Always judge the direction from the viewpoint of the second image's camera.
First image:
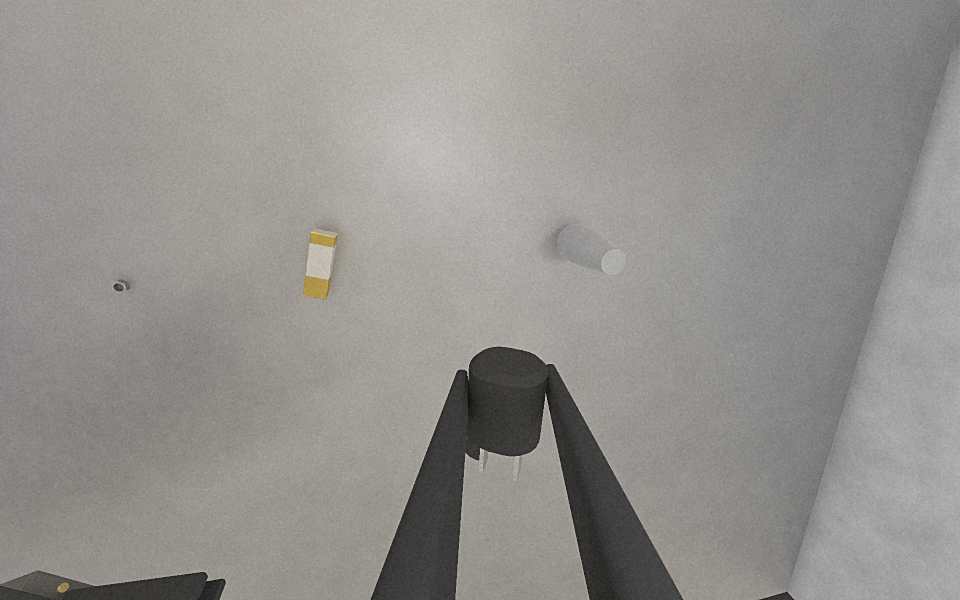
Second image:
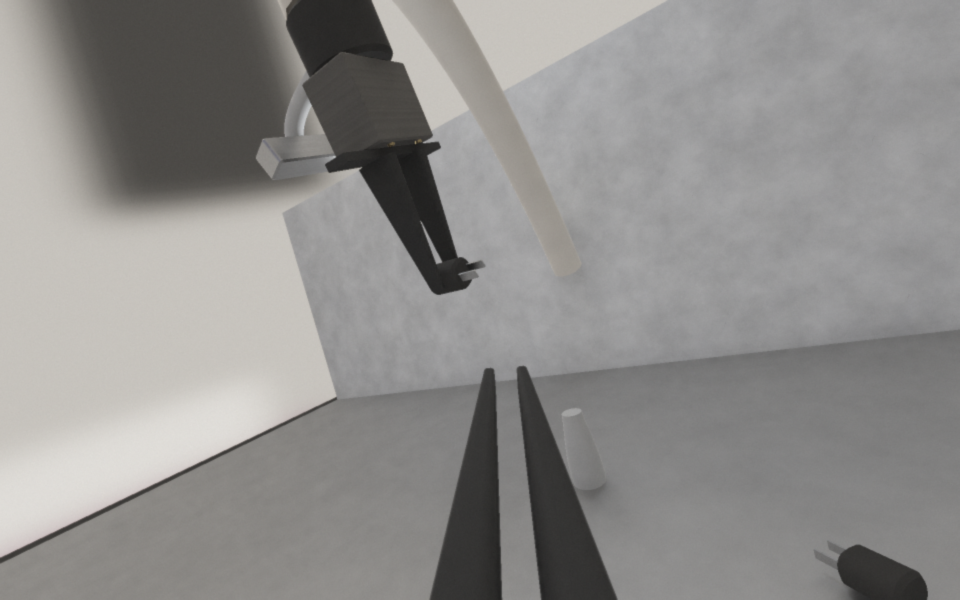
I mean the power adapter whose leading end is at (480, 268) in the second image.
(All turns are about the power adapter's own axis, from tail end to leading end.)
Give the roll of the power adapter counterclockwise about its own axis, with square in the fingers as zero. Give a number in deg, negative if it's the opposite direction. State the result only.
16
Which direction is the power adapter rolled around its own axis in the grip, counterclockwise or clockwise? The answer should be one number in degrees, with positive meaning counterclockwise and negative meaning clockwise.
16
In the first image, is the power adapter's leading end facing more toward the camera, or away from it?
Away
